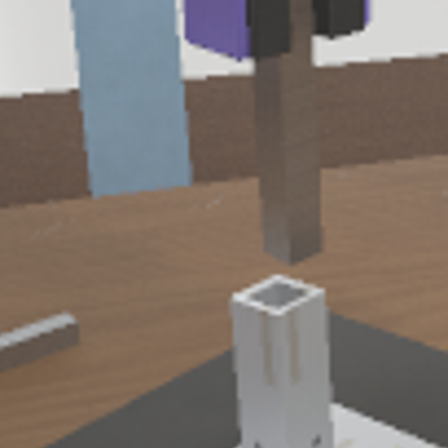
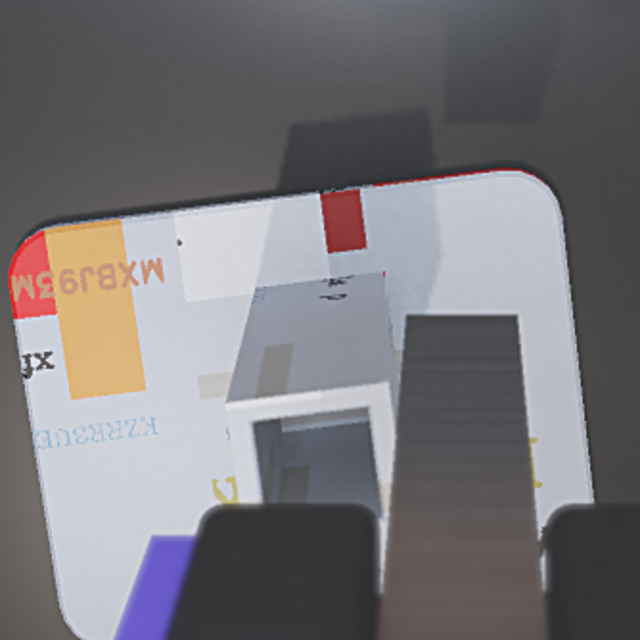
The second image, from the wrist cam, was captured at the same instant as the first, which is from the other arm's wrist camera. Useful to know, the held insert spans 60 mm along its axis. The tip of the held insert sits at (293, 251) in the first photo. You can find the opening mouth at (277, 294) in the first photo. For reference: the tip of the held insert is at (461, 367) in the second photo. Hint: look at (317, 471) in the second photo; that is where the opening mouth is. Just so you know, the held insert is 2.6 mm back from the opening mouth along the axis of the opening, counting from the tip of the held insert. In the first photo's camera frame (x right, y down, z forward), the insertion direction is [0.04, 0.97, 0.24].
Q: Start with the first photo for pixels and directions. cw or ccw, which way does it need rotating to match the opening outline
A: ccw

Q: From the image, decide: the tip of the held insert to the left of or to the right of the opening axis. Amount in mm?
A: Right, 3.6 mm

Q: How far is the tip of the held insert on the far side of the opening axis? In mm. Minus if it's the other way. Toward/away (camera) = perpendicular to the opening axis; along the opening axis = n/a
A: 14.1

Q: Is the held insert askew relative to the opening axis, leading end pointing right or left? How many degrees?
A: Left, 1°

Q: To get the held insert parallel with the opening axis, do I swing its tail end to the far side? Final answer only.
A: Yes
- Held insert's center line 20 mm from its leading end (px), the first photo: (288, 161)
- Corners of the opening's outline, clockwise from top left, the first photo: (243, 296), (277, 280), (311, 291), (277, 308)
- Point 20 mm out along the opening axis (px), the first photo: (271, 195)
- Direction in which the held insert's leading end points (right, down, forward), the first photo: [0.02, 0.94, 0.33]
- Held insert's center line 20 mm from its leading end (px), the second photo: (462, 474)
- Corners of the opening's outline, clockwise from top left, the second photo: (251, 422), (368, 407), (382, 519), (267, 534)
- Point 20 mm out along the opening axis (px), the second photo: (309, 569)
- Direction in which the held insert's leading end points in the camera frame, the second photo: [0.00, -0.22, 0.97]
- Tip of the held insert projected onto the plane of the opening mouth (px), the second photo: (460, 358)
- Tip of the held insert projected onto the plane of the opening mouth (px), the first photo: (293, 263)
